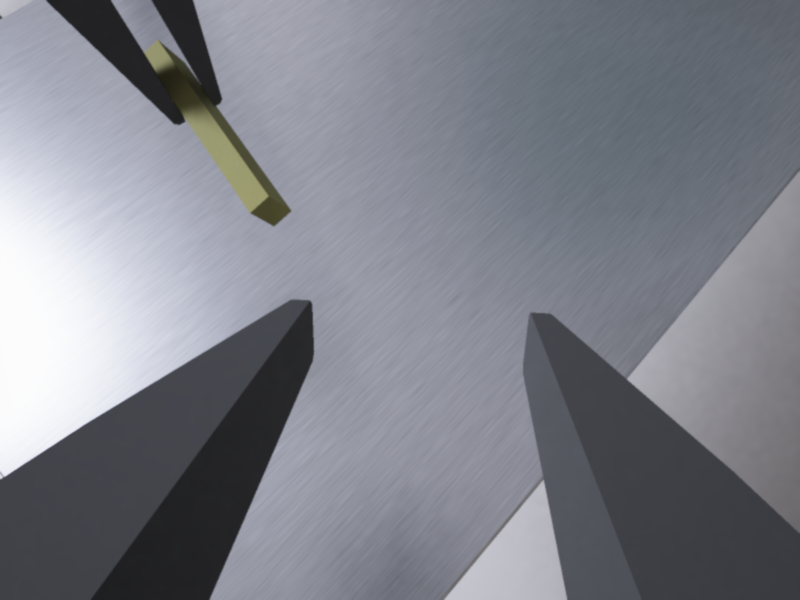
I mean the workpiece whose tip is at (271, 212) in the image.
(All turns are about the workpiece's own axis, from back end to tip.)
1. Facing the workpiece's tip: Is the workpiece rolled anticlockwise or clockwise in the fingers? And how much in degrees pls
17 deg anticlockwise

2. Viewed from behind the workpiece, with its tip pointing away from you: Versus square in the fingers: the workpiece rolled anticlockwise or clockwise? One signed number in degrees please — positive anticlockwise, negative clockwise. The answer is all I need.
-17

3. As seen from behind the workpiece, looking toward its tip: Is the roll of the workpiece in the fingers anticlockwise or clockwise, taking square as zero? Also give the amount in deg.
17 deg clockwise
